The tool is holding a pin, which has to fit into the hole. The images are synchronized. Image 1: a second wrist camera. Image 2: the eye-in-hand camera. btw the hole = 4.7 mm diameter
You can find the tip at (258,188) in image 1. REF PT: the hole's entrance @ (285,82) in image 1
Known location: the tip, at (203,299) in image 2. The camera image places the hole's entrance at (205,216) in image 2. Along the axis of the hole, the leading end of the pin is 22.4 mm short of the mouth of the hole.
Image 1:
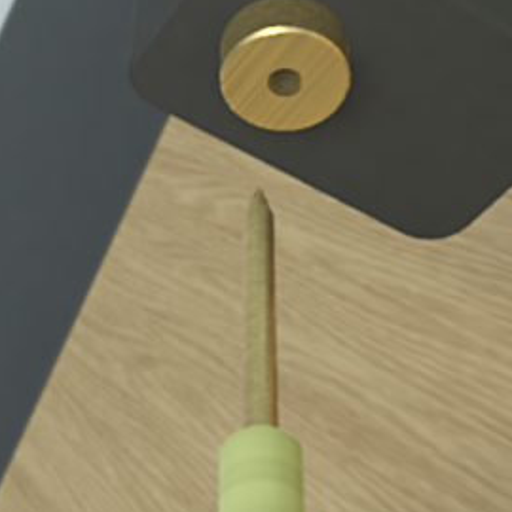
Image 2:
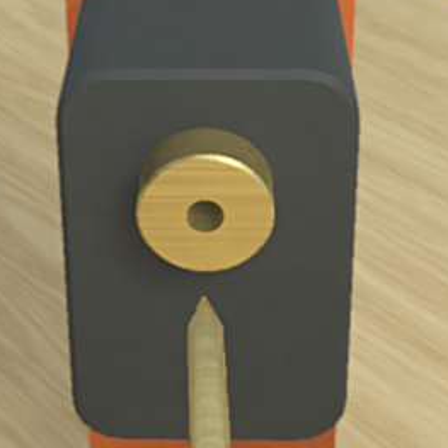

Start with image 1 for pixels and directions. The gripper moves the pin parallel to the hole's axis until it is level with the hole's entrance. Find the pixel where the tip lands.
(258,67)
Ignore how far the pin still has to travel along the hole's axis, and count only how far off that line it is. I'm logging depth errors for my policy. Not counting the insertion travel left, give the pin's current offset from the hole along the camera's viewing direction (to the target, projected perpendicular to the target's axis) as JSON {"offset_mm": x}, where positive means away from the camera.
{"offset_mm": -3}
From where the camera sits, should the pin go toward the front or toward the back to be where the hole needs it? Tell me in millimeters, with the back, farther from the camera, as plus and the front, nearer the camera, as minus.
+3 mm
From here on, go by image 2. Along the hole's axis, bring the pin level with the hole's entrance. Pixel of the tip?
(206,186)
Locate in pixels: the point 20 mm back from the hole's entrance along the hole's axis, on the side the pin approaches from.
(202,317)
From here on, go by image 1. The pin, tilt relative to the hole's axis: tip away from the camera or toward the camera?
away
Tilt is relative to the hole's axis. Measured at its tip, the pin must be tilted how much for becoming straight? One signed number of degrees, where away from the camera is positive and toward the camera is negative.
-2°
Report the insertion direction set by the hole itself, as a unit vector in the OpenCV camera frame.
[0.00, -0.78, 0.63]
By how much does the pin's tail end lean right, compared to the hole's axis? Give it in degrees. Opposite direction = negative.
0
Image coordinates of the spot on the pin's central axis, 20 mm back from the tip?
(259,308)
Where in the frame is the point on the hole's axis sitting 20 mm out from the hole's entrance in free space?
(286,189)
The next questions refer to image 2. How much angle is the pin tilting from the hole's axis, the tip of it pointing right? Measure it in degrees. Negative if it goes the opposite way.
-2
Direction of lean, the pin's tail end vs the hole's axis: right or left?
right
